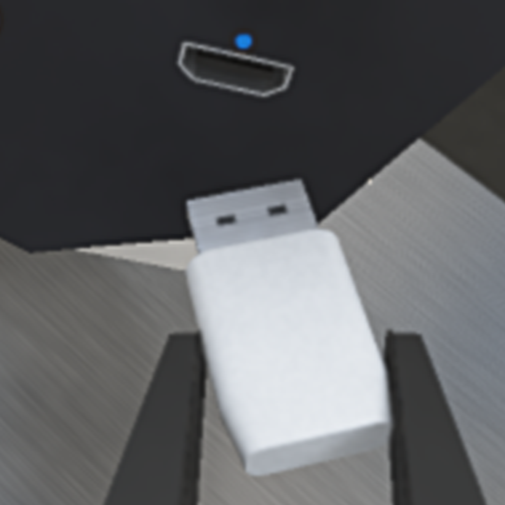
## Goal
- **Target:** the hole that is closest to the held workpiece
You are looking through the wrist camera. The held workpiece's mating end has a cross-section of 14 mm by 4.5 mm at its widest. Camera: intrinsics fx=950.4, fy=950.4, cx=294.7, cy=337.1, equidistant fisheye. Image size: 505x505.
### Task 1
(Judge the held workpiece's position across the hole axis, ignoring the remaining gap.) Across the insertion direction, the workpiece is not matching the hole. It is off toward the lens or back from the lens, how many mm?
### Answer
Back from the lens, 2 mm.
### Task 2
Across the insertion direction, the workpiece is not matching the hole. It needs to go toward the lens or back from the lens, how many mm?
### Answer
Toward the lens, 2 mm.
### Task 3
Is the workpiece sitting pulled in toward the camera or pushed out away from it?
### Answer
Pushed out away from the camera, 2 mm.
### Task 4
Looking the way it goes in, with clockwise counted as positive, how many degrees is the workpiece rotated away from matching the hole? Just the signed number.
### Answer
-17
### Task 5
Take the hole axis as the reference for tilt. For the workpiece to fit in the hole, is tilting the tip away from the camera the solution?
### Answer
Yes
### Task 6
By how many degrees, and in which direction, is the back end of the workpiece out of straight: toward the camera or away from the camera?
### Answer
5°, away from the camera
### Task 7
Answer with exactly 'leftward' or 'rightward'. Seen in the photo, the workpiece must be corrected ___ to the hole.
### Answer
leftward
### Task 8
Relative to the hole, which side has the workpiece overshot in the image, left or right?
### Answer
Right
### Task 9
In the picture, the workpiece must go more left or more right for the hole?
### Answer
More left
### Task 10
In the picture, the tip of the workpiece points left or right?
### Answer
left
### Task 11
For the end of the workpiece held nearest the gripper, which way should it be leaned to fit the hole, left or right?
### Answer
left
